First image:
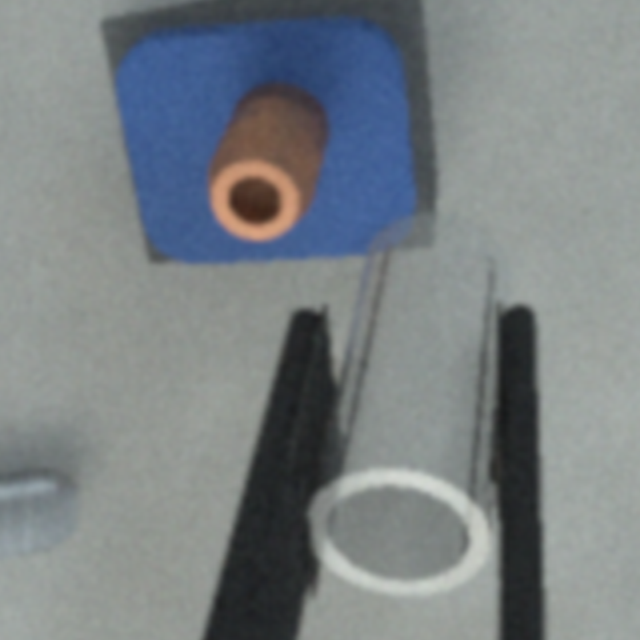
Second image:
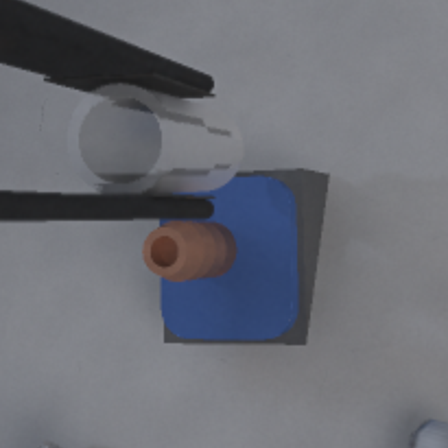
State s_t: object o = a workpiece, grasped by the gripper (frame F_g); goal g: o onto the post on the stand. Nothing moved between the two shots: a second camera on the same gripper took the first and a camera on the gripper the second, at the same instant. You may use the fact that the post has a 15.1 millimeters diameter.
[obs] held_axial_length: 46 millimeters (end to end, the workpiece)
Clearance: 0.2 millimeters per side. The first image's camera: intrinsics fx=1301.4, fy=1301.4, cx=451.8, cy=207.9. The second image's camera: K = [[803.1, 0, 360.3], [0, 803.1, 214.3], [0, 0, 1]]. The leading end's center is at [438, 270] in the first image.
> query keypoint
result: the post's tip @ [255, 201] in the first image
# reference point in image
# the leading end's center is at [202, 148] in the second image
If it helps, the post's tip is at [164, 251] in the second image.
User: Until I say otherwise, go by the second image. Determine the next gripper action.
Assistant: Swing the workpiece's back end 3° up in the image and 9° away from the camera, pivoting on its leading end. Shift the workpiece 25.0 mm down in the image and 8.6 mm away from the camera. Then guide it straight on.
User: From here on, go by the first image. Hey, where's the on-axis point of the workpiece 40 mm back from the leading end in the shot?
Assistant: [404, 491]
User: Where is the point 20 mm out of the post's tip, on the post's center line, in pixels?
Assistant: [229, 274]
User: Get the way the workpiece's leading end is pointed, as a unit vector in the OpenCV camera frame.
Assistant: [0.08, -0.58, 0.81]
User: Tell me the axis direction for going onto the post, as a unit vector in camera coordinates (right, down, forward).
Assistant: [0.02, -0.45, 0.89]
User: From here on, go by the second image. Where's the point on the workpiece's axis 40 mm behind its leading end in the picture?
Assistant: [134, 141]
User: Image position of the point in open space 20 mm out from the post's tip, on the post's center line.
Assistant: [117, 253]
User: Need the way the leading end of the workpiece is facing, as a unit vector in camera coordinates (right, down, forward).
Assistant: [0.12, -0.05, 0.99]
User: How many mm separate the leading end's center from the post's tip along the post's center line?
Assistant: 1.7 mm
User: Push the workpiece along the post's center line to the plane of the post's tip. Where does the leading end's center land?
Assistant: [205, 149]
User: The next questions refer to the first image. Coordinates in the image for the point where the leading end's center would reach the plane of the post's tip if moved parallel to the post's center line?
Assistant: [438, 264]
